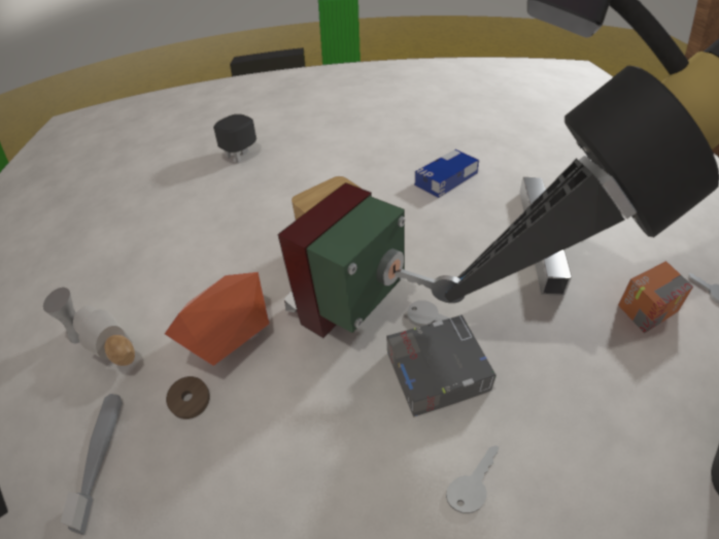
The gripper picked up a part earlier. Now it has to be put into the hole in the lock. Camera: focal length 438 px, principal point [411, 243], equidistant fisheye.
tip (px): [395, 272]
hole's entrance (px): [394, 269]
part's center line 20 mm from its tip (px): [426, 282]
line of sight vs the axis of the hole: 66°
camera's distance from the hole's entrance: 26.9 cm
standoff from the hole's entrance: 1.9 mm
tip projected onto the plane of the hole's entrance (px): [392, 271]
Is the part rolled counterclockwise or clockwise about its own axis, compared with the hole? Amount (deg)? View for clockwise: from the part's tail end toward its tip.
Unclear from this view: somewhere between 10° clockwise and 31° counterclockwise. A closer look or another angle would help.
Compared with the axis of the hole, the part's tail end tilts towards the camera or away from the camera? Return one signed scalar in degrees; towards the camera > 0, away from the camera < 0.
-20
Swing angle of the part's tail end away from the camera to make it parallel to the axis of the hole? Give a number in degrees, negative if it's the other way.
-20
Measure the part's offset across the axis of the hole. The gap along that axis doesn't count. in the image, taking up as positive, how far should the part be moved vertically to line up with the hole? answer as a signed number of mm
+1.6 mm
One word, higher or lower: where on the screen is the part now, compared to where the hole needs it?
lower
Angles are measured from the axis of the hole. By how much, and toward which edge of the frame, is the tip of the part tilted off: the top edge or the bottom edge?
7° toward the bottom edge
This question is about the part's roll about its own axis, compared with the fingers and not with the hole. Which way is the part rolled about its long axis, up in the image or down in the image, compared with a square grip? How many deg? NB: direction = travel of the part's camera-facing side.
Hard to tell from this view: somewhere between 10° down and 52° down. I'd look again from closer, or from another side.
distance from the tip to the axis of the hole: 1.7 mm
